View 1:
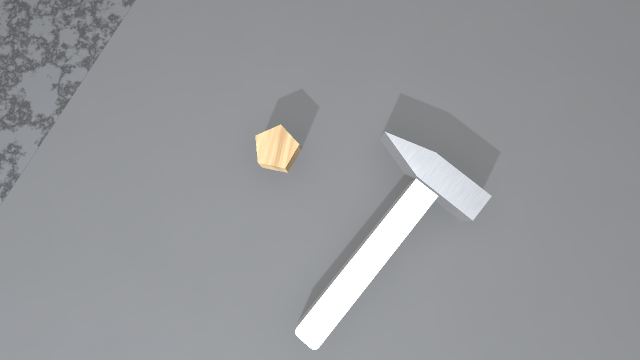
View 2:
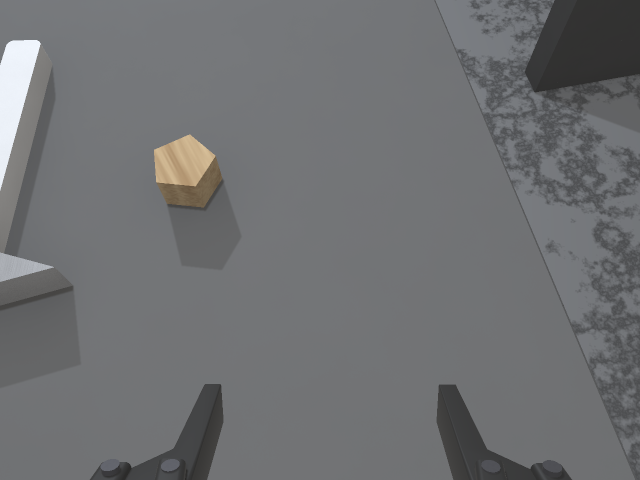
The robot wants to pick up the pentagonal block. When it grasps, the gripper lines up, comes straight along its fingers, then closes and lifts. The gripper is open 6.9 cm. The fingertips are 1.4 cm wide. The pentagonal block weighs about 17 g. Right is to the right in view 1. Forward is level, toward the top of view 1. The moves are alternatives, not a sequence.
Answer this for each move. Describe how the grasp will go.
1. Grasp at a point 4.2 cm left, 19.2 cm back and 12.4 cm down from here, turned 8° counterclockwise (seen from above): It's held firmly, and lifts cleanly.
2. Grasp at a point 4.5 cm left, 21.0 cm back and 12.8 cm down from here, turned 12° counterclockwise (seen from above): It's held firmly, and lifts cleanly.
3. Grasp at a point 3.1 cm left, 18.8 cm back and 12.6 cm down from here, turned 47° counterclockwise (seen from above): It's held firmly, and lifts cleanly.
